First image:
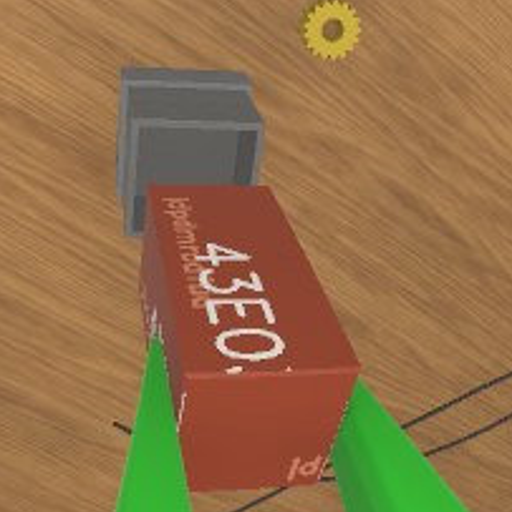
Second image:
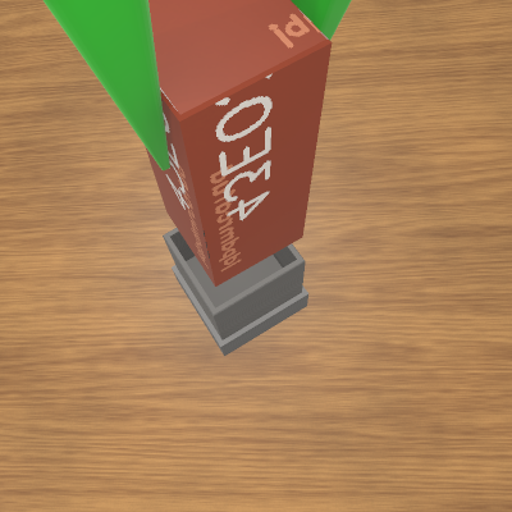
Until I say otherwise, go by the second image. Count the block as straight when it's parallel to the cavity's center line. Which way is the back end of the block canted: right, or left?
It's canted right.
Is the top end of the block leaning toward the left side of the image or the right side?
Right side
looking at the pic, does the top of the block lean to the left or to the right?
right
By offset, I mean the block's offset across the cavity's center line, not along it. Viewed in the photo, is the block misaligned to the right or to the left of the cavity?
Right
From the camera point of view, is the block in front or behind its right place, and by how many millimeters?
In front, 5.0 mm
